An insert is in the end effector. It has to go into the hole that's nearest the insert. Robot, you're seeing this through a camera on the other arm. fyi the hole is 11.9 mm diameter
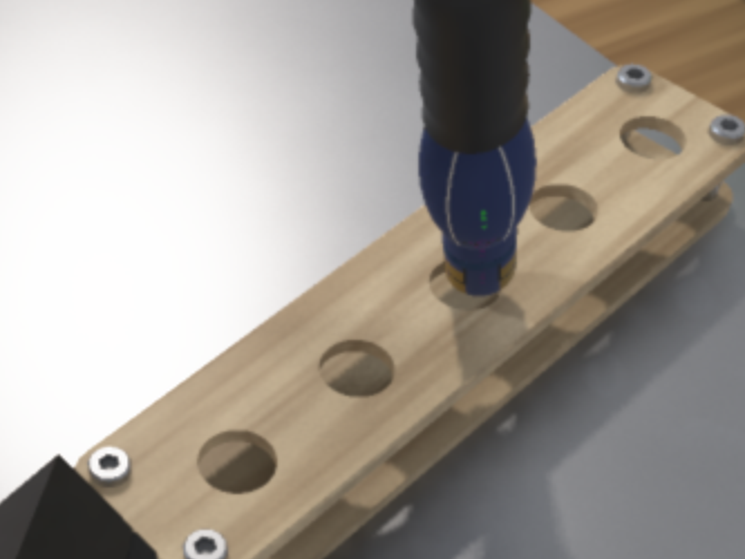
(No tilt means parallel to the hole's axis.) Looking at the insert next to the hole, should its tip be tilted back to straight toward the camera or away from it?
Its tip should be tilted back toward the camera.
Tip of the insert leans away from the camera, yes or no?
Yes
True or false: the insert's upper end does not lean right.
true
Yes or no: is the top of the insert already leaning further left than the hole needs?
yes
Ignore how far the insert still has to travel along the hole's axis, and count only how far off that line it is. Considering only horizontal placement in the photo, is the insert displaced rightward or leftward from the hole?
It's displaced rightward.
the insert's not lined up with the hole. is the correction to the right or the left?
to the left
